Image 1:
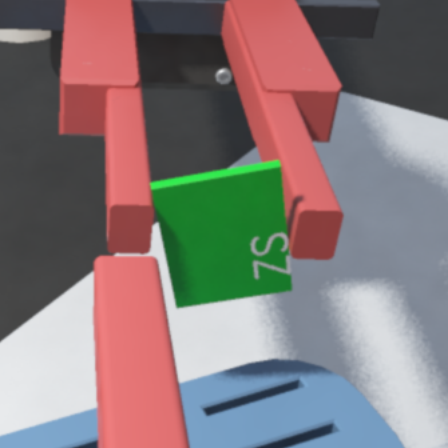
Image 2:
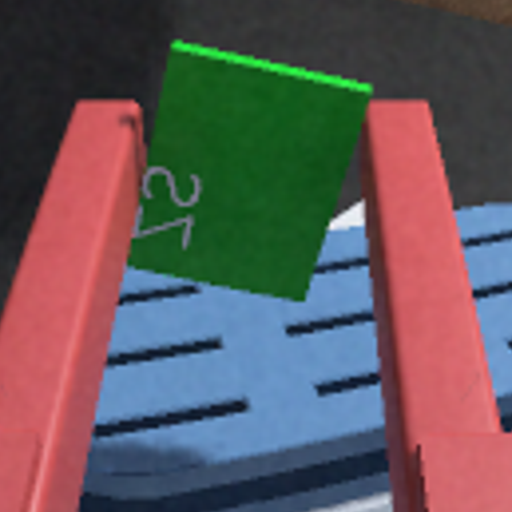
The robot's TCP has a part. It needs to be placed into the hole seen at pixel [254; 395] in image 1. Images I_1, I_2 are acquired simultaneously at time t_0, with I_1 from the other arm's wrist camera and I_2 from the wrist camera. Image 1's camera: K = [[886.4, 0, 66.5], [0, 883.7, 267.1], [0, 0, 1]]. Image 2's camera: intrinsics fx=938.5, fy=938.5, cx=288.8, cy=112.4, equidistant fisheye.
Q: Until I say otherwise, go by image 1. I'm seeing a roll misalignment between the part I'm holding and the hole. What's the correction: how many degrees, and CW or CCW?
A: 20° CCW

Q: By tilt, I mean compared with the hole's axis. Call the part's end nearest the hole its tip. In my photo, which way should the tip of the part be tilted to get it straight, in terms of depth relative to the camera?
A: Toward the camera

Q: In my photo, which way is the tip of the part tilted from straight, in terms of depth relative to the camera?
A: Away from the camera

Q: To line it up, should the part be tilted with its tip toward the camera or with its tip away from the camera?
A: Tilt it 5° with its tip toward the camera.

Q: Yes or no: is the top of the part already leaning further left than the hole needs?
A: yes

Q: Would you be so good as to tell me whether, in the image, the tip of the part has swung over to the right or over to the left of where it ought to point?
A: It has swung 8° over to the right.

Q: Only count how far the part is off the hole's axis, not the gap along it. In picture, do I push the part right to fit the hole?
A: Yes

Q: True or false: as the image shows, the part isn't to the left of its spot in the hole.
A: False

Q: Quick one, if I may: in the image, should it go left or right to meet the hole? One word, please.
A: right
